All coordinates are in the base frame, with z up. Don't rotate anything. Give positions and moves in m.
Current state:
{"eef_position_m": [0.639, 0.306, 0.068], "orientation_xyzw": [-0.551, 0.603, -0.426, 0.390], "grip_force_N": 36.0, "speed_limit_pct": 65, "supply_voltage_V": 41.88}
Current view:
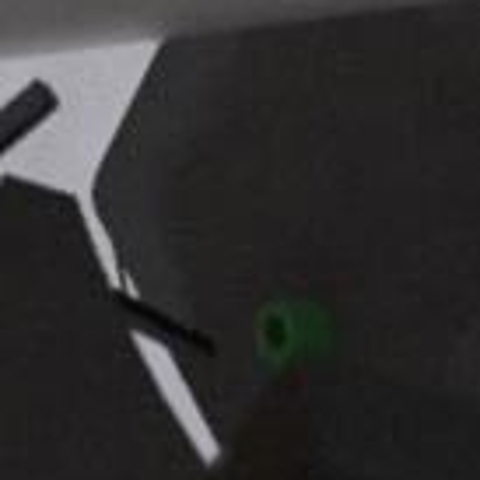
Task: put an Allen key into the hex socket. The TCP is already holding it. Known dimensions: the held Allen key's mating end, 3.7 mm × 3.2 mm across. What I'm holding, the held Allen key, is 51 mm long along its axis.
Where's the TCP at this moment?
[0.639, 0.306, 0.068]

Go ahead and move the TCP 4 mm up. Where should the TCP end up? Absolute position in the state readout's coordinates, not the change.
[0.639, 0.306, 0.072]

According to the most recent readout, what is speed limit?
65%
